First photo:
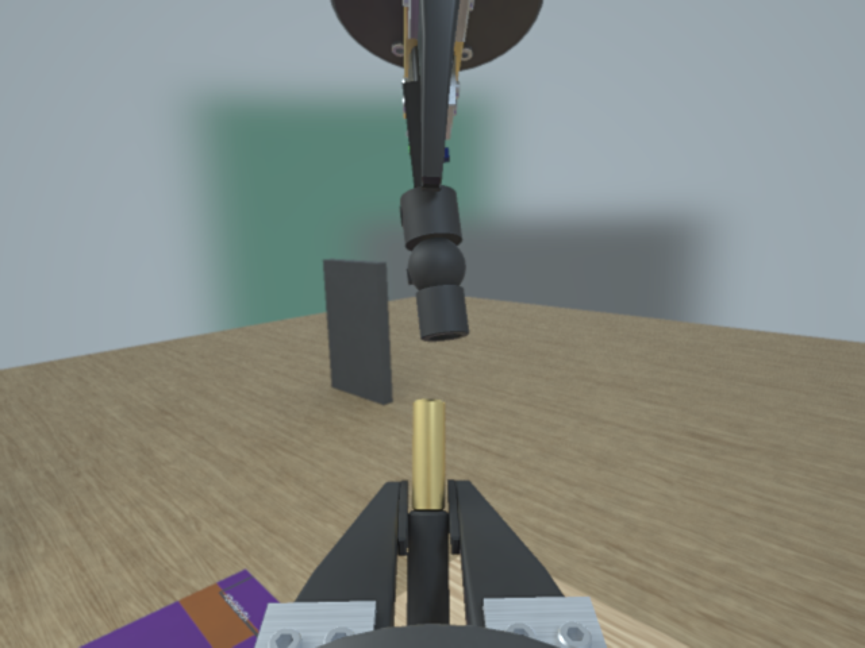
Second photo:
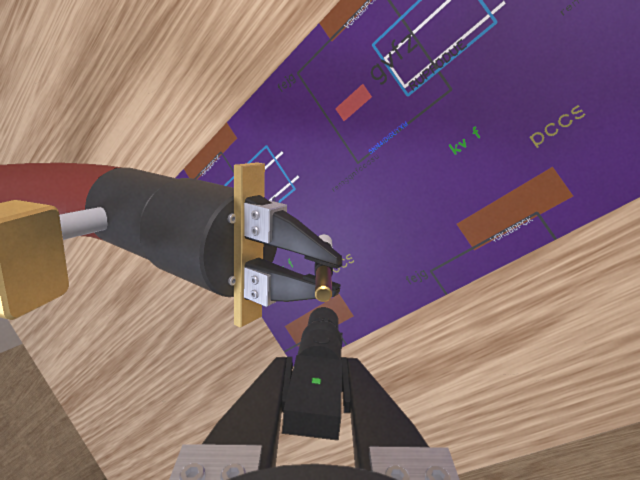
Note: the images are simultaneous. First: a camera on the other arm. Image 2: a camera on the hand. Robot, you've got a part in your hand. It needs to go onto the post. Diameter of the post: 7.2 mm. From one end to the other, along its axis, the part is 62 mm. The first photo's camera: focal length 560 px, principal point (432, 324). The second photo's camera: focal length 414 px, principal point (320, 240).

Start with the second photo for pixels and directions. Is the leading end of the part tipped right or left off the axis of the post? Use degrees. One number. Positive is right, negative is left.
2.6
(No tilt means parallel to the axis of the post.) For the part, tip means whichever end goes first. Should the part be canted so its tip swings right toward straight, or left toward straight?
Left
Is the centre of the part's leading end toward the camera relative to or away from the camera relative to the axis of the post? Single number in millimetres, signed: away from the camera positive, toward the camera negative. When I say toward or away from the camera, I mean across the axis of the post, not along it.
3.7
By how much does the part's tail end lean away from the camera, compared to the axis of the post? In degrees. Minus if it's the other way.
-6.9
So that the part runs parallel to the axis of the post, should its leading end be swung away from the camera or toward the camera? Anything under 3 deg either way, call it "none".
Toward
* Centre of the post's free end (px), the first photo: (429, 400)
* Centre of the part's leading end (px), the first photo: (445, 337)
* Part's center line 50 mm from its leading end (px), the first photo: (421, 139)
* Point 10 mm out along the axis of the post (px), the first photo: (429, 356)
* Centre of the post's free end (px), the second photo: (323, 294)
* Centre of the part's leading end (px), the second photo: (323, 320)
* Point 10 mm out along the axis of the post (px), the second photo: (323, 306)
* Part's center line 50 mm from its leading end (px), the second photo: (314, 396)
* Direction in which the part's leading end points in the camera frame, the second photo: [0.06, -0.21, 0.98]
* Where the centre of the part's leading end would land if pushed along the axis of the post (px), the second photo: (323, 302)
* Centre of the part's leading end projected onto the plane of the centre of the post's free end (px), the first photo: (445, 400)
